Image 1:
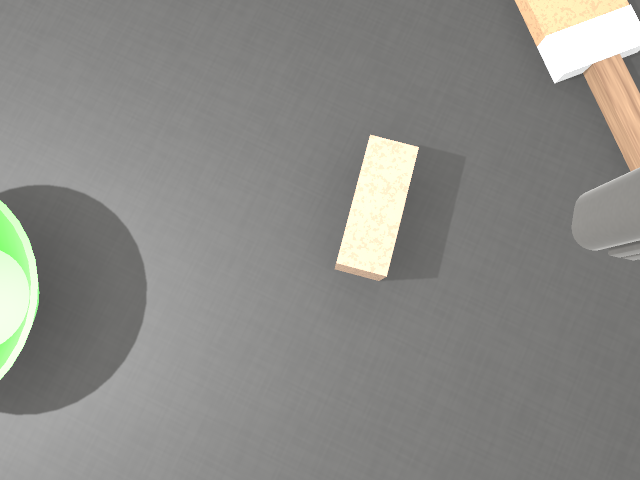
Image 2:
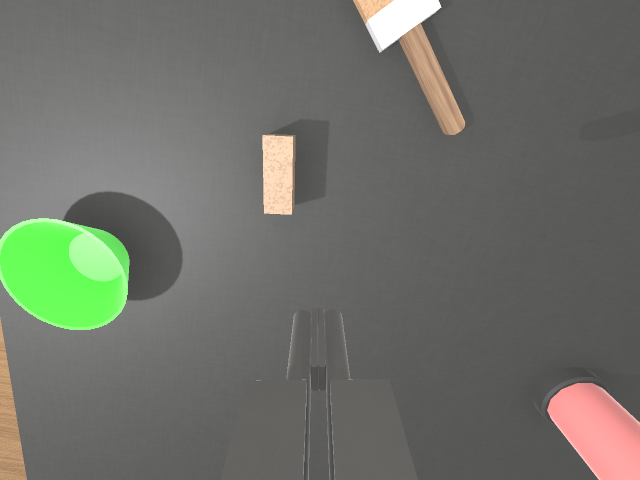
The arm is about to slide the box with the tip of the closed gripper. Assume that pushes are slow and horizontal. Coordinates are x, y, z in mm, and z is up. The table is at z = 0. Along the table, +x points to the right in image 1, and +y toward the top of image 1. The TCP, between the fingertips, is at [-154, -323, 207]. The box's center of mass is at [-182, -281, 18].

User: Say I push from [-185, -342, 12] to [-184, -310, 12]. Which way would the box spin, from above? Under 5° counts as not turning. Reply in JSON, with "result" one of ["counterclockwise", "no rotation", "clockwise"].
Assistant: {"result": "no rotation"}
